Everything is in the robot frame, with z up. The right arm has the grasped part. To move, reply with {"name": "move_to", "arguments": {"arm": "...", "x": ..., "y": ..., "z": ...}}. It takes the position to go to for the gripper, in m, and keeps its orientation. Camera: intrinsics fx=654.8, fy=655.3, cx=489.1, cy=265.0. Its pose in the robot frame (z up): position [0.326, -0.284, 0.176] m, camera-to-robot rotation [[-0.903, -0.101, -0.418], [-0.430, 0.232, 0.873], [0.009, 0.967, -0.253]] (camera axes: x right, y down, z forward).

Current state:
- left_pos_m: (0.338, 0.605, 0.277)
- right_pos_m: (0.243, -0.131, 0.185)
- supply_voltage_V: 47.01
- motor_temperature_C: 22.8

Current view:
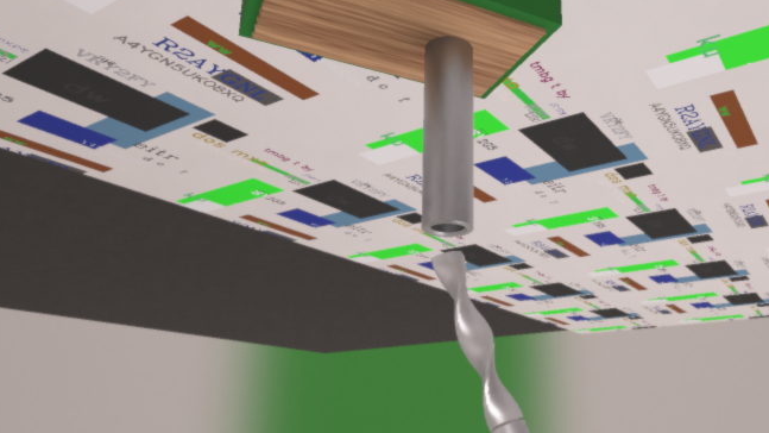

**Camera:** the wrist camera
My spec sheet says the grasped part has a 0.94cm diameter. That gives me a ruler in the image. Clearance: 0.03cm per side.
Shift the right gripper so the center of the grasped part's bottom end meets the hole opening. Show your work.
Now at (0.243, -0.131, 0.185)
Move by (-0.001, 0.002, -0.008)
x: 0.243 - 0.001 = 0.242
y: -0.131 + 0.002 = -0.129
z: 0.185 - 0.008 = 0.177
So: {"name": "move_to", "arguments": {"arm": "right", "x": 0.242, "y": -0.129, "z": 0.177}}

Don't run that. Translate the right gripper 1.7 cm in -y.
{"name": "move_to", "arguments": {"arm": "right", "x": 0.243, "y": -0.148, "z": 0.185}}
